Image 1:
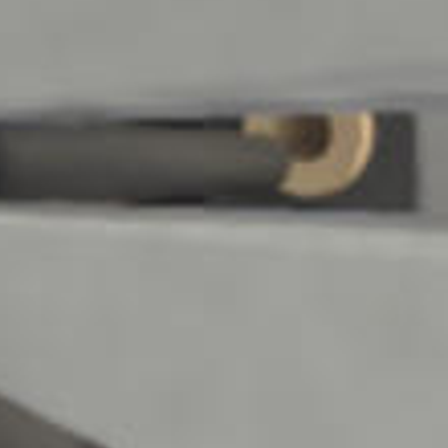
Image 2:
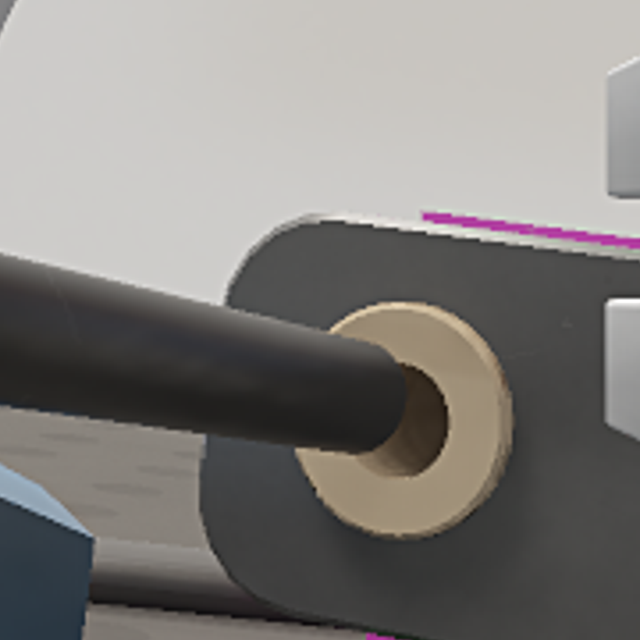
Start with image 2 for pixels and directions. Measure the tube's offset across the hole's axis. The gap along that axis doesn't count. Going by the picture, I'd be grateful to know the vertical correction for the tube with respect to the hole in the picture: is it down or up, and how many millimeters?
Down, 1.7 mm
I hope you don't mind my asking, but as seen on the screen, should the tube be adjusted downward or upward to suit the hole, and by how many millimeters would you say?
Downward, 1.7 mm
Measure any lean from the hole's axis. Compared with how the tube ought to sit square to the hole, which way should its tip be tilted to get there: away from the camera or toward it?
Away from the camera
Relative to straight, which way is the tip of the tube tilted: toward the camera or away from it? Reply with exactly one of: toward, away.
toward
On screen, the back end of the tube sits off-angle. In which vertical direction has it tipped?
Up
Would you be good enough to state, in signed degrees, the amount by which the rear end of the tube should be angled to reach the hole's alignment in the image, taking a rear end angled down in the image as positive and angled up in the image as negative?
+7°
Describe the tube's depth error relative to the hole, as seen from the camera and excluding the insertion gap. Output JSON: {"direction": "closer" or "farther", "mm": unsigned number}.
{"direction": "closer", "mm": 3.1}
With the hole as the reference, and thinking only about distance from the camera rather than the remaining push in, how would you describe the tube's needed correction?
Further from the camera
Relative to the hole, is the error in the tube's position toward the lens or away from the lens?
Toward the lens
